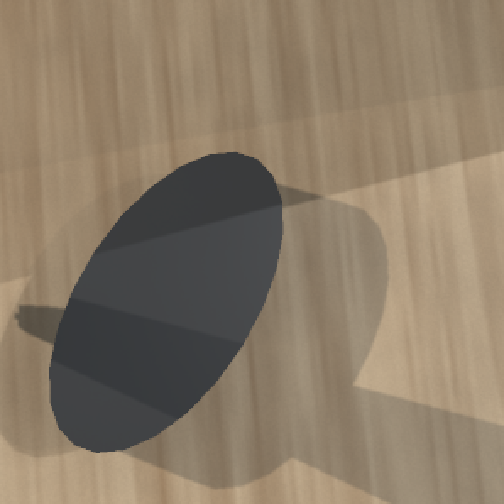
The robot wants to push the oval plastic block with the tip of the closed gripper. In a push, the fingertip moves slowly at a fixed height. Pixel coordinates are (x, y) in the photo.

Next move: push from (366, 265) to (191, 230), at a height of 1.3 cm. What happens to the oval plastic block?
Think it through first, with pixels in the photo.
In the photo, it goes mostly left.
The center of mass is at (163, 300).
The push's line passes above the center of mass.
Pushing left, above the center of mass, turns it counterclockwise.
Answer: It slides, and turns counterclockwise by about 25° (seen from above).
